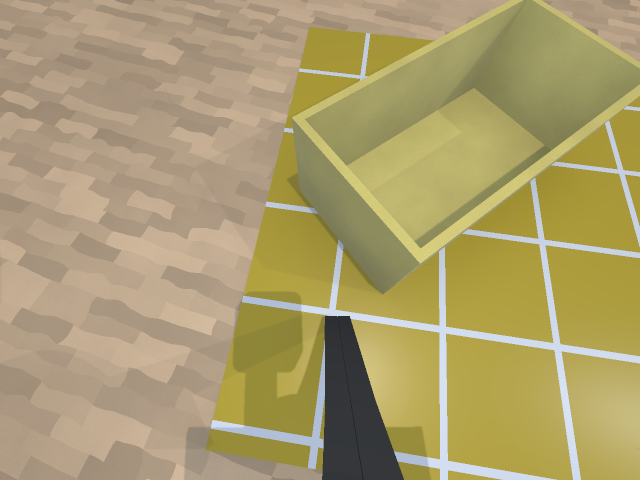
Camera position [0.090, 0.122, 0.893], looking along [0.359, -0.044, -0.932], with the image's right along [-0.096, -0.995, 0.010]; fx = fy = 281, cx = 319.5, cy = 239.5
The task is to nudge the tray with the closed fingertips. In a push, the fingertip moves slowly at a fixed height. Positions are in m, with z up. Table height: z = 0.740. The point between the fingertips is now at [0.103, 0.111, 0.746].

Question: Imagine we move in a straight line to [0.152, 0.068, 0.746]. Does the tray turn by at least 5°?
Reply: No.

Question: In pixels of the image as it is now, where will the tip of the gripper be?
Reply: [400, 225]

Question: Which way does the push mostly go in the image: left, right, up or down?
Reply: up

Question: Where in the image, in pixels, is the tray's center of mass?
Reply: [450, 149]

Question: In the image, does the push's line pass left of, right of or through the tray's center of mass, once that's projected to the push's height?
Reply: Through it

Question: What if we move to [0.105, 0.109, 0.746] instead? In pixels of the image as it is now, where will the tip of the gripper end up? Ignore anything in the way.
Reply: [340, 315]
